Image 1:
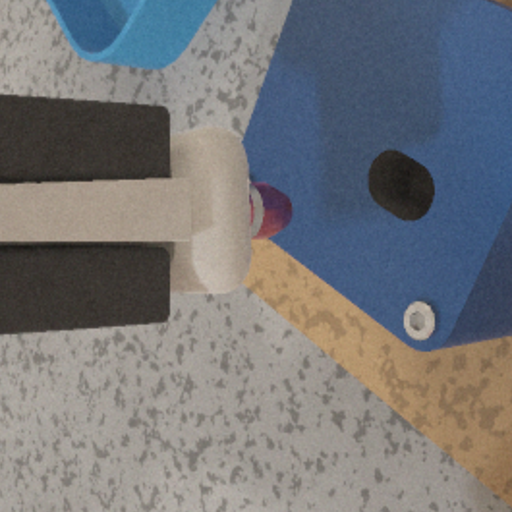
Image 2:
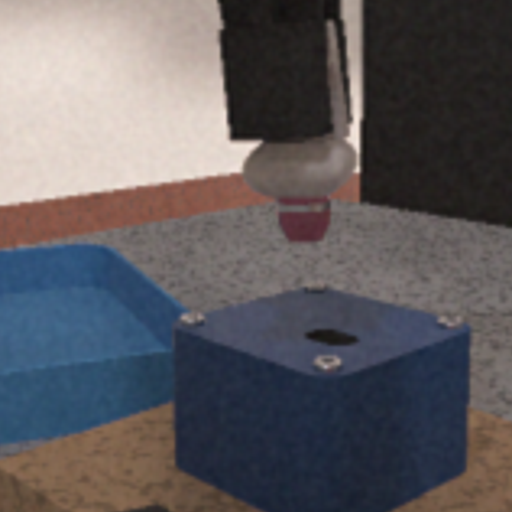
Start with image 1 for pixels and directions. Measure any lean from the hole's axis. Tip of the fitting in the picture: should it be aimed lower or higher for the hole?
lower
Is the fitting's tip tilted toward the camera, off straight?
Yes.
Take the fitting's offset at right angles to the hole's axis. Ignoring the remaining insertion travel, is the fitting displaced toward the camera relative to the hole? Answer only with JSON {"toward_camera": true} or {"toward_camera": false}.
{"toward_camera": false}
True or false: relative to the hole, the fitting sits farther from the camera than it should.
True
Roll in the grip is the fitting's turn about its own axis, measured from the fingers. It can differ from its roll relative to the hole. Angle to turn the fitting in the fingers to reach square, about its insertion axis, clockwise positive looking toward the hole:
+2.7°
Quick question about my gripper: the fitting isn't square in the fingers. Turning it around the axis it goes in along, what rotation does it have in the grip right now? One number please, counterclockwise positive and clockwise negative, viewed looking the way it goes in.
2.7°
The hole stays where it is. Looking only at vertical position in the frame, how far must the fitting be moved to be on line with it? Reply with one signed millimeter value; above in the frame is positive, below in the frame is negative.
+4.9 mm
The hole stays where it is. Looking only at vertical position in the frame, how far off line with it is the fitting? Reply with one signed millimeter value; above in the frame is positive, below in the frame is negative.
-4.9 mm
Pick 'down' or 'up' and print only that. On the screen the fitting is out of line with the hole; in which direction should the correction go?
up
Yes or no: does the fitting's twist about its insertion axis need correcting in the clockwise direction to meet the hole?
Yes
